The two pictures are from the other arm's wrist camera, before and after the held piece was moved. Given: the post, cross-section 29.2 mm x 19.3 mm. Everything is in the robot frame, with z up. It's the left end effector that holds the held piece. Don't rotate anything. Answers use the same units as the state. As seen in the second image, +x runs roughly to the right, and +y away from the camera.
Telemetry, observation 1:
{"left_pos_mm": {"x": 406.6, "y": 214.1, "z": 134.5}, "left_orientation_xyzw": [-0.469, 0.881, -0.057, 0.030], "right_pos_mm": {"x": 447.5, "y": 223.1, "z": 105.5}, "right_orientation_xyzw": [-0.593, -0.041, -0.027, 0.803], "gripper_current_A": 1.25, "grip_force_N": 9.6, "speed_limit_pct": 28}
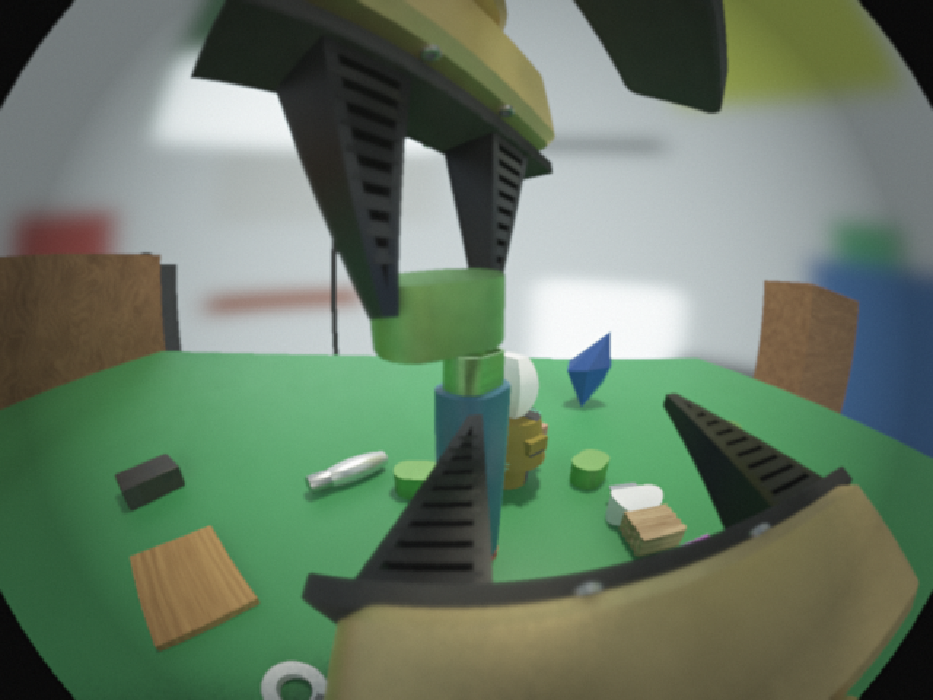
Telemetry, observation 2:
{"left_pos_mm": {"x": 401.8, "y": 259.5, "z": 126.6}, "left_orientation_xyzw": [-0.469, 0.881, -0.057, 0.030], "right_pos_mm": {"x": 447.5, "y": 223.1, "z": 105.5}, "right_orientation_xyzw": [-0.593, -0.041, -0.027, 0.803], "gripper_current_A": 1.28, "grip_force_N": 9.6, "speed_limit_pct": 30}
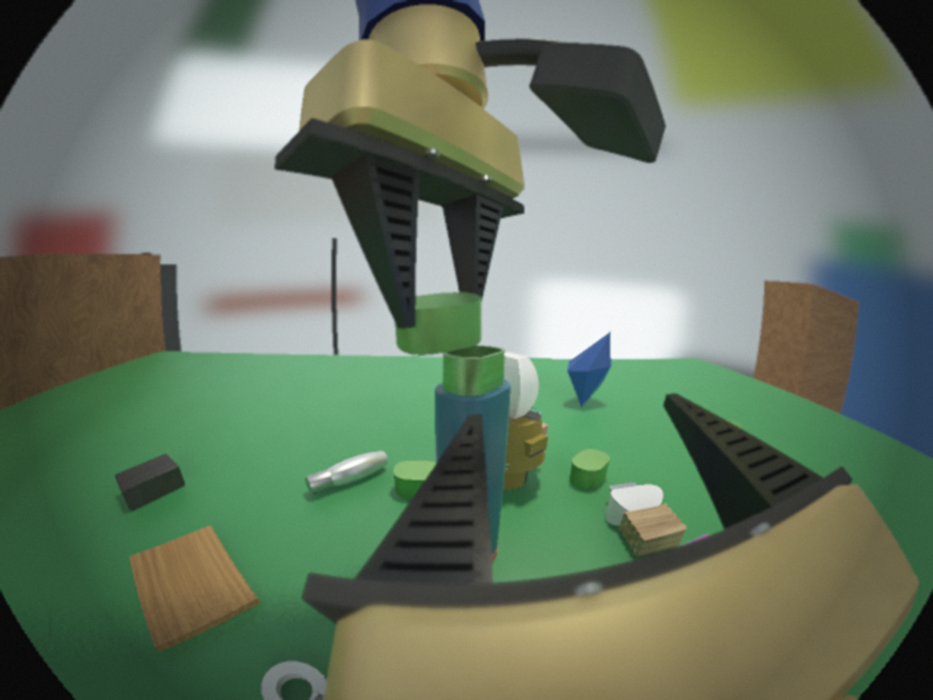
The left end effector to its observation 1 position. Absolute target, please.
{"x": 406.6, "y": 214.1, "z": 134.5}
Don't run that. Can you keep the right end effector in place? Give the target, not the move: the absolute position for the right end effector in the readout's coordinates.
{"x": 447.5, "y": 223.1, "z": 105.5}
